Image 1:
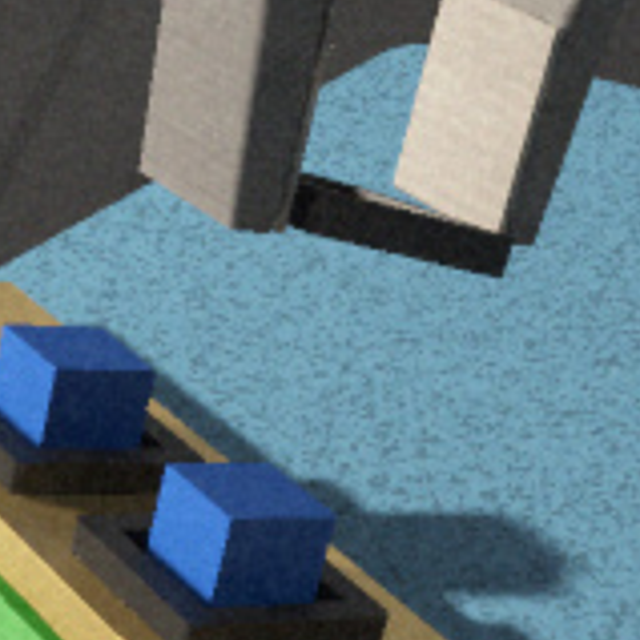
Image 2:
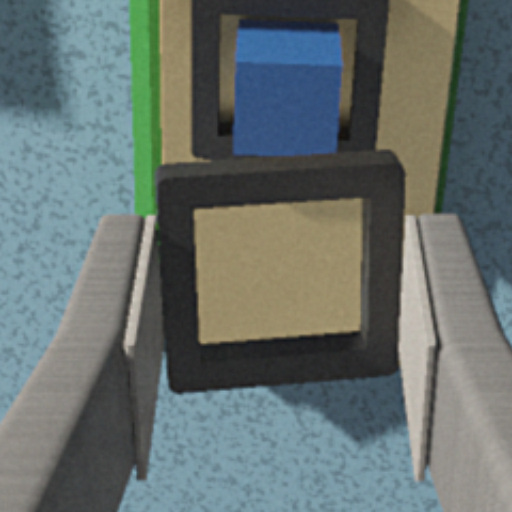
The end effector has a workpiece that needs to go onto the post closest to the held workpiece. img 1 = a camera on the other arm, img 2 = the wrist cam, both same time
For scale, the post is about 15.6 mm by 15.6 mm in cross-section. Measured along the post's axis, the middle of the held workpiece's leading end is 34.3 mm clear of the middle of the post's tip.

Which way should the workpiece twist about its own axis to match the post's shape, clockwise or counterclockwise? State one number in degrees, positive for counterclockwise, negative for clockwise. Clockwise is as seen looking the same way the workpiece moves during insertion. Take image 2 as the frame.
-2
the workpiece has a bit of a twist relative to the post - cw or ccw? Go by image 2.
ccw
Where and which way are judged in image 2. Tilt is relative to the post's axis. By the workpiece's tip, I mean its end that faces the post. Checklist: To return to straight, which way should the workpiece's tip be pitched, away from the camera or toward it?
The tip should be pitched 8° toward the camera.
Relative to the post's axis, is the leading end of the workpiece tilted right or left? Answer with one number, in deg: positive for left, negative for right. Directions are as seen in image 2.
8
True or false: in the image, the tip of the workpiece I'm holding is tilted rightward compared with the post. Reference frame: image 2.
False
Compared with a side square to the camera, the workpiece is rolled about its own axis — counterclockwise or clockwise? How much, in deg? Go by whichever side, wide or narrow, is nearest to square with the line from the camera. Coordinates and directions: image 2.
clockwise, 14°
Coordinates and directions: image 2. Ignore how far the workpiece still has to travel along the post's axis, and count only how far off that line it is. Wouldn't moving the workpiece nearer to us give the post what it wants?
Yes
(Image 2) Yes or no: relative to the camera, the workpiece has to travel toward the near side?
Yes
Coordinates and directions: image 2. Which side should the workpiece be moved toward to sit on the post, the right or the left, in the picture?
right
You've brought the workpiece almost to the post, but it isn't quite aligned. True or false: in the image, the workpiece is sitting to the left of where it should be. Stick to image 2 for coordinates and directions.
True
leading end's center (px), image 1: (330, 229)
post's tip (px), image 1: (251, 489)
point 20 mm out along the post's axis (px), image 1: (290, 335)
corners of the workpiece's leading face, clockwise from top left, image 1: (153, 176), (347, 224), (508, 281), (310, 234)
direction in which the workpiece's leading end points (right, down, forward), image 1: [-0.27, 0.92, 0.29]
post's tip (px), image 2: (286, 110)
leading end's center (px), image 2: (278, 264)
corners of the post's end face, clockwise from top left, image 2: (235, 61), (342, 65), (335, 157), (233, 154)
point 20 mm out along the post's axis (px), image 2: (286, 181)
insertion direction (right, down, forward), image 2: [0.00, -0.52, 0.85]
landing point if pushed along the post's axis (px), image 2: (279, 132)
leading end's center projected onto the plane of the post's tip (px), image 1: (261, 502)
